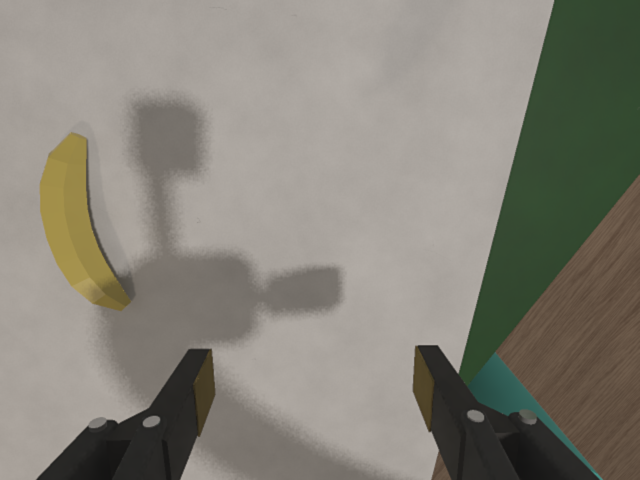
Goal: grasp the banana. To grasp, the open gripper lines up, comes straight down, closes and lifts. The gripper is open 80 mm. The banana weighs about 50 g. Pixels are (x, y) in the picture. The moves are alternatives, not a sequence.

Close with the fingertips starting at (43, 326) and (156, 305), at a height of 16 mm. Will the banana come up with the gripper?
No

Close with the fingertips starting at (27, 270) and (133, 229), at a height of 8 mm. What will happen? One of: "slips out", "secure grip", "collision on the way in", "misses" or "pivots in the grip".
secure grip

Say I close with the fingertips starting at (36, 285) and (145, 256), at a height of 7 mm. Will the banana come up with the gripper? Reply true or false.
true
